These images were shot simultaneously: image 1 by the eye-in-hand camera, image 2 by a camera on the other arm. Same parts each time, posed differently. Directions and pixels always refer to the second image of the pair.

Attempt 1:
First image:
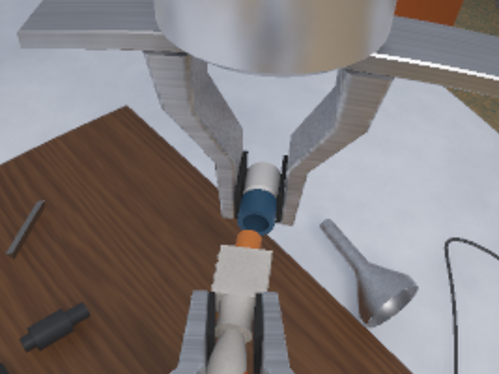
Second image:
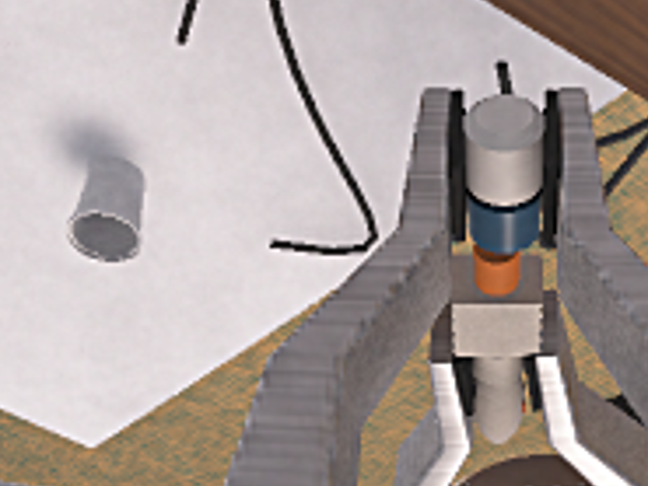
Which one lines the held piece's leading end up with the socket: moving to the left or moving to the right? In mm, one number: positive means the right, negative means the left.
1.2
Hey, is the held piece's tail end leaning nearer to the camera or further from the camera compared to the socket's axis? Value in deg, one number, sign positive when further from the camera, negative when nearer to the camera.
0.0
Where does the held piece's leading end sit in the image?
(496, 246)
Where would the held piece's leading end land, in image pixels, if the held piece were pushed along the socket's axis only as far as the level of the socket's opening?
(496, 223)
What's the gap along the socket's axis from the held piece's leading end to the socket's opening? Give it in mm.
5.7 mm

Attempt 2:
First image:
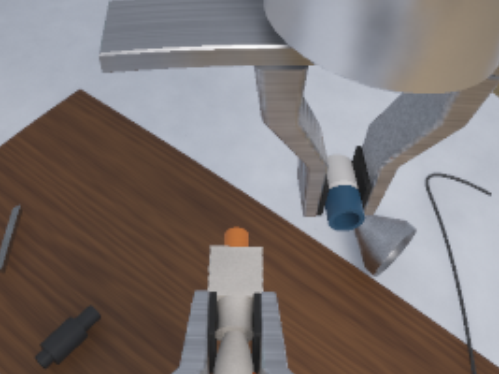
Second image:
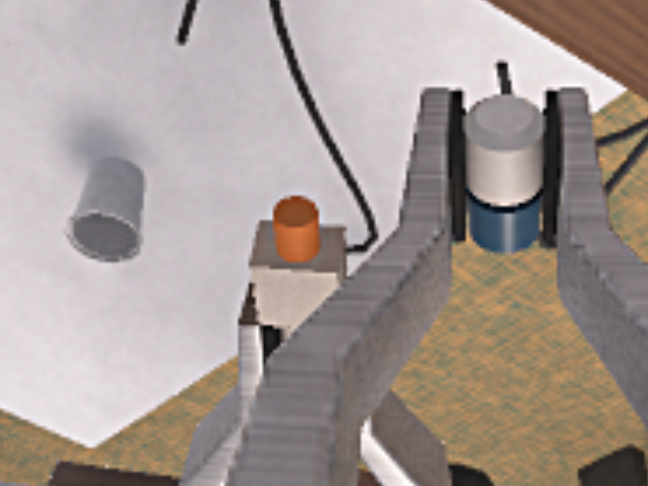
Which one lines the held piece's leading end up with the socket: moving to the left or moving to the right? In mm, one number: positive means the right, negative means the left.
32.9
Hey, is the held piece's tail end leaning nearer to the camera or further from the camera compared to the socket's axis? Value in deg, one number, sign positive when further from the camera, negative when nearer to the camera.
-2.3
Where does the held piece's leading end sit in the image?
(295, 211)
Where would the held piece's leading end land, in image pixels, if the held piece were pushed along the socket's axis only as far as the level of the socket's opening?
(293, 205)
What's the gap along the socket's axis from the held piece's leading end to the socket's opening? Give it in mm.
1.4 mm

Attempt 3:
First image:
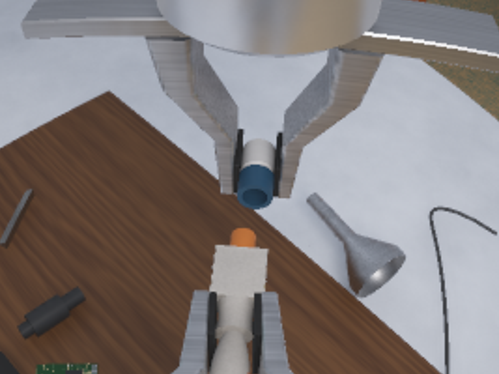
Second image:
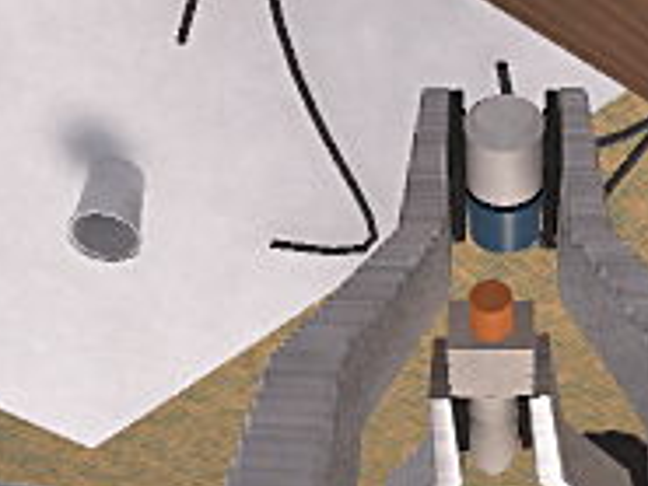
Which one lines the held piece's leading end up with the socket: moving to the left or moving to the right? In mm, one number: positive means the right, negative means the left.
2.3
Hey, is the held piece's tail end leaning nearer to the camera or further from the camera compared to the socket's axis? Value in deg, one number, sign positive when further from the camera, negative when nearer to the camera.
0.0
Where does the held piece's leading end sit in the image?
(490, 295)
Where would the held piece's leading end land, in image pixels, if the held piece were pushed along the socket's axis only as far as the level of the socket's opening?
(489, 231)
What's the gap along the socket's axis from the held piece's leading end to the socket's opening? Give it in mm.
17.0 mm

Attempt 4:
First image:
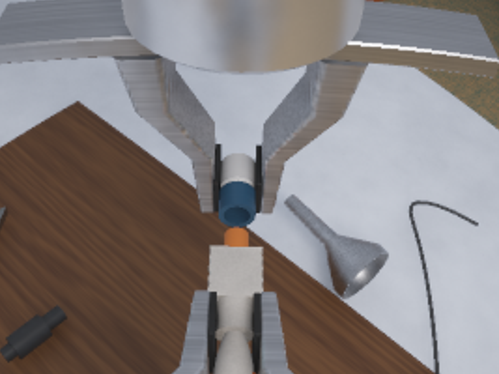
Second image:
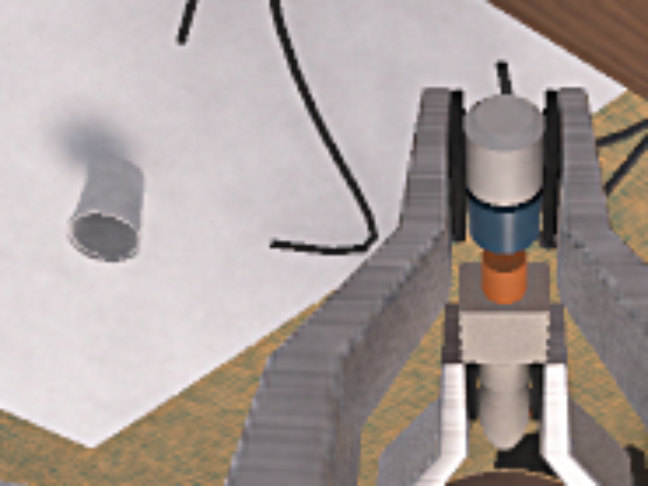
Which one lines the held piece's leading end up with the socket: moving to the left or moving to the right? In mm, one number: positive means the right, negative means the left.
0.0
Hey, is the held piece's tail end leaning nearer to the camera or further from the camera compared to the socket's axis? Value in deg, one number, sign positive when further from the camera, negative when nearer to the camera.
0.0
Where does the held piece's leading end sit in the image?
(504, 255)
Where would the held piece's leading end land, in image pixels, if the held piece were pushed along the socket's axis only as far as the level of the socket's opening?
(504, 225)
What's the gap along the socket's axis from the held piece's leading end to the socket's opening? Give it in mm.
7.6 mm

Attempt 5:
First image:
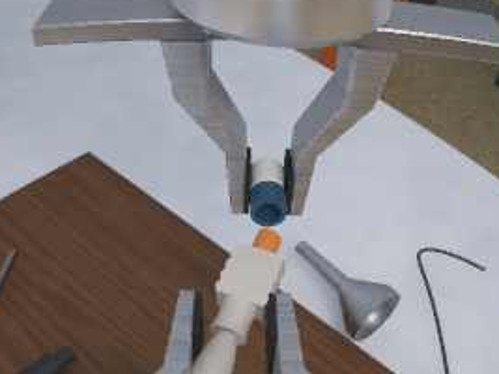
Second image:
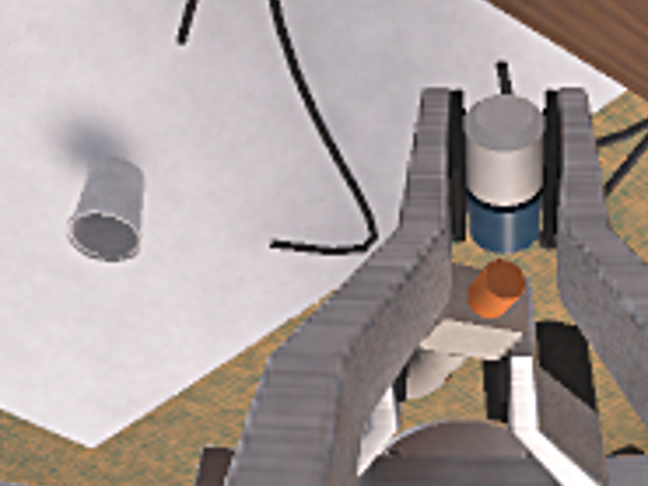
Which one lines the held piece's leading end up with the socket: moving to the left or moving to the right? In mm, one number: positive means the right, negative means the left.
-0.1
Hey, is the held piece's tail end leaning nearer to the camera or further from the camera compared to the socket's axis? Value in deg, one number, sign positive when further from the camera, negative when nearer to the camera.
13.6
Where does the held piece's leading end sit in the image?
(504, 279)
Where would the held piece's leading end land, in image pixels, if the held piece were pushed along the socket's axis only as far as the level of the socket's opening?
(504, 233)
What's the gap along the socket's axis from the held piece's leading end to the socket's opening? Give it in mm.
11.9 mm
